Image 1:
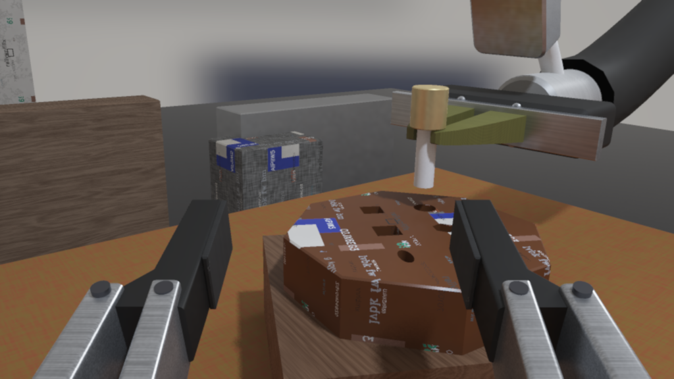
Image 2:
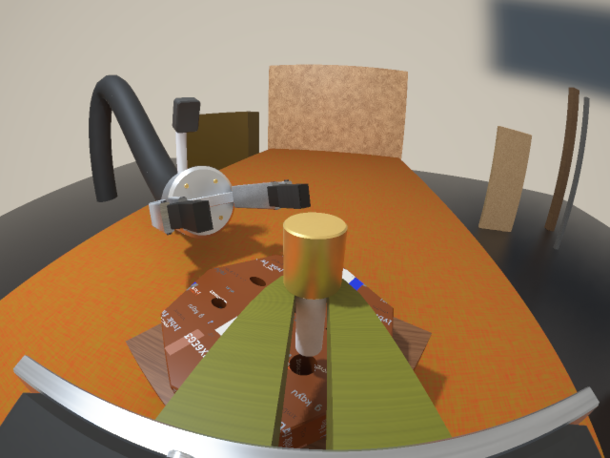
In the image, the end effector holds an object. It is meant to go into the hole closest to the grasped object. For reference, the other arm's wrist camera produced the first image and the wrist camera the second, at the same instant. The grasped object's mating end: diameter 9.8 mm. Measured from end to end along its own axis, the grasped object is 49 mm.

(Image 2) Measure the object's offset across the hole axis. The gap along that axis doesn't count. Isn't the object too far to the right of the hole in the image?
Yes

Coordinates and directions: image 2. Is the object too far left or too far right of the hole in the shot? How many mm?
Right, 1.7 mm

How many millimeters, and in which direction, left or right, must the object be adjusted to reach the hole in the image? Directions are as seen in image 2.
1.7 mm, left
